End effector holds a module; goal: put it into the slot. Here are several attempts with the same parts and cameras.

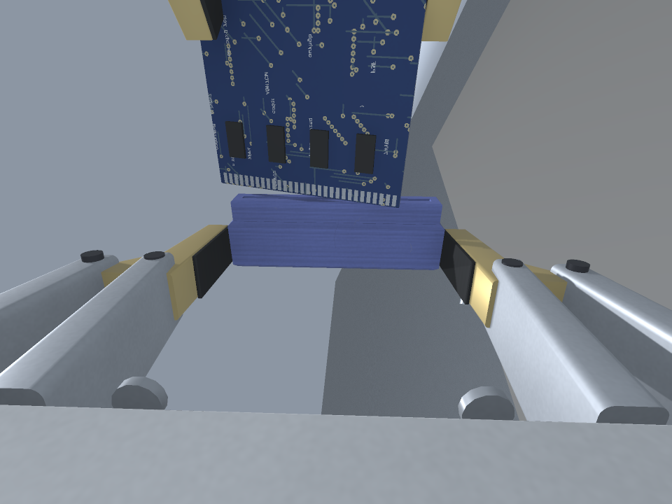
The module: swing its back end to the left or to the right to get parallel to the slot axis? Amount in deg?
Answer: left, 1°
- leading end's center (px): [305, 194]

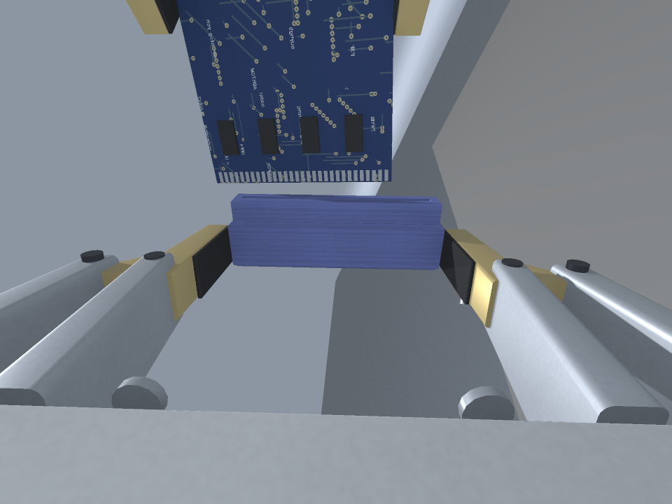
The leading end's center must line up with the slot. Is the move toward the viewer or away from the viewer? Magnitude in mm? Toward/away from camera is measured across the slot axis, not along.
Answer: toward, 7 mm
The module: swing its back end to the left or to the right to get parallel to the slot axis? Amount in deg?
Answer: right, 4°
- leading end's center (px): [300, 182]

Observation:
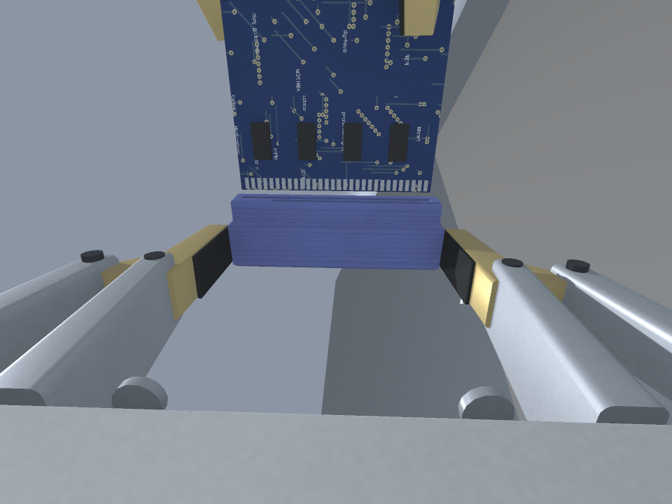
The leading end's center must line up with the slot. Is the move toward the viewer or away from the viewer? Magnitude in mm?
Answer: 0 mm
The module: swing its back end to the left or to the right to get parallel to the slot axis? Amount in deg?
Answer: 0°
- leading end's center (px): [335, 190]

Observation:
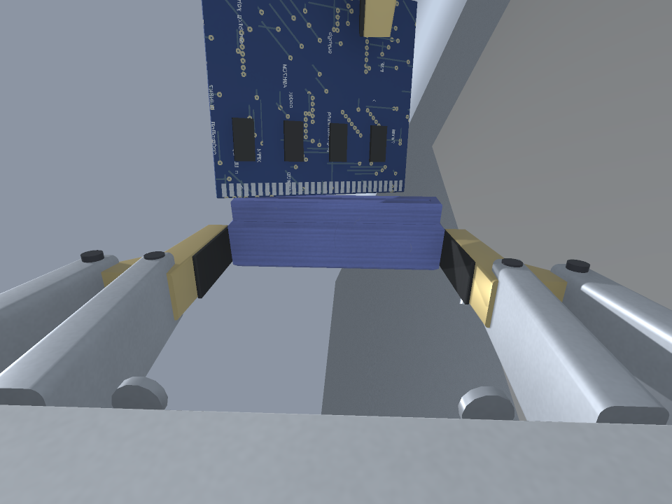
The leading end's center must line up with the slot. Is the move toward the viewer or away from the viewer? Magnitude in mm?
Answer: away, 6 mm
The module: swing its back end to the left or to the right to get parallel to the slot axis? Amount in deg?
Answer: left, 1°
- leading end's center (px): [320, 194]

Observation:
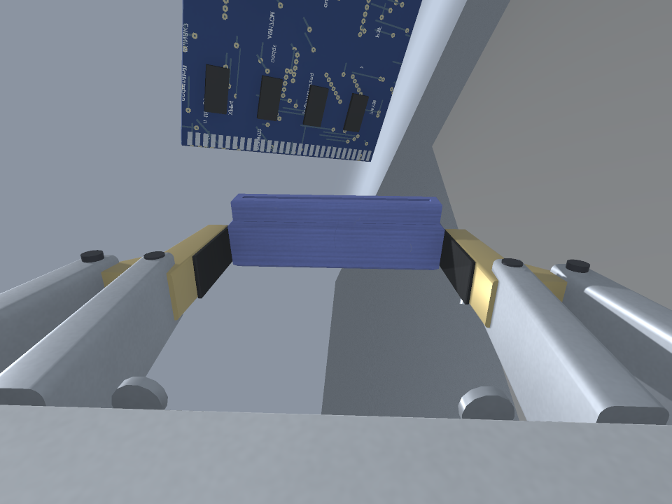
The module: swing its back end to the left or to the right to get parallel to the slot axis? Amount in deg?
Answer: left, 13°
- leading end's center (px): [288, 154]

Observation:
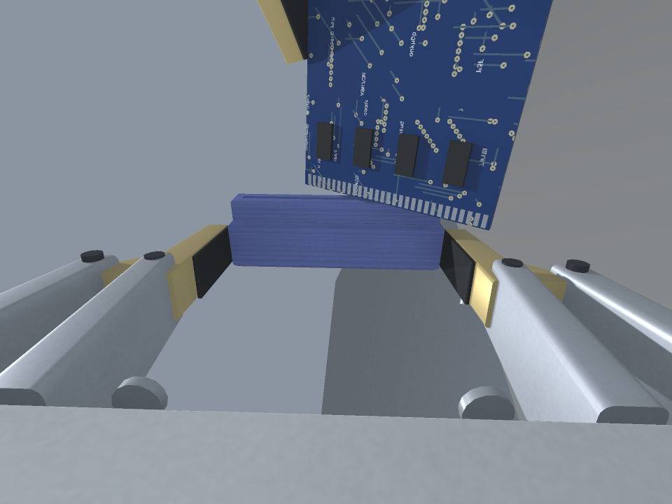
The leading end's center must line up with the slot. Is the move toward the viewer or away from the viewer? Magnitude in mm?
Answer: away, 8 mm
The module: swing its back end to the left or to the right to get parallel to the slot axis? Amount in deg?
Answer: left, 3°
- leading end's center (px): [385, 203]

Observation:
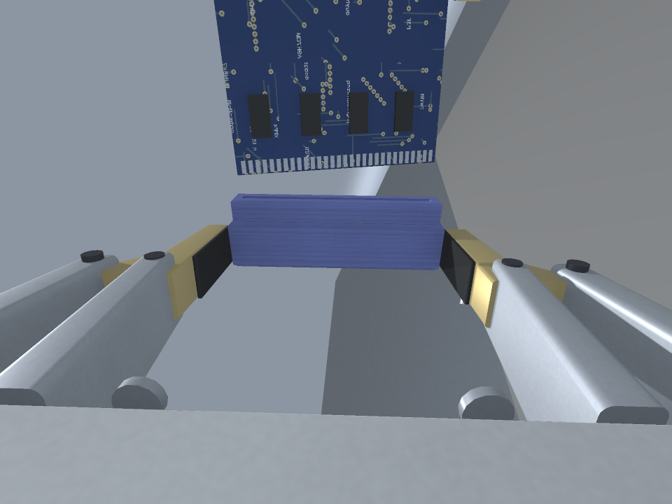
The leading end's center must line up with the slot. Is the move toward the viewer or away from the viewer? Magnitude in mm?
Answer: away, 4 mm
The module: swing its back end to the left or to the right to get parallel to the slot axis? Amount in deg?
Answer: right, 2°
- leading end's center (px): [341, 168]
